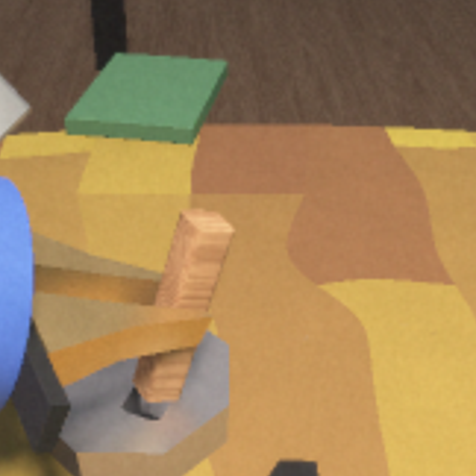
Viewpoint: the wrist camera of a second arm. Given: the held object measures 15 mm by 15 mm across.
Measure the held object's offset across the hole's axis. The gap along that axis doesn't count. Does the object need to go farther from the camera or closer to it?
Closer to the camera, by 2.5 mm.
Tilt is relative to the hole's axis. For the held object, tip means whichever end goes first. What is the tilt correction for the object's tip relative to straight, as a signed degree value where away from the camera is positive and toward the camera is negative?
+12°
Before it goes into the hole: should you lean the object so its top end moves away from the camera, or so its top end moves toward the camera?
toward
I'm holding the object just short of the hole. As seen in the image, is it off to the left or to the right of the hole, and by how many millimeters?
To the right, 3.2 mm
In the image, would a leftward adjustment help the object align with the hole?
Yes
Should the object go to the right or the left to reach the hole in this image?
The left
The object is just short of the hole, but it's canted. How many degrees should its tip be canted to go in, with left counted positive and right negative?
-18°
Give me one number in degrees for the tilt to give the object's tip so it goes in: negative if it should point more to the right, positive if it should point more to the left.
-18°
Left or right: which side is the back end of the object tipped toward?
Right
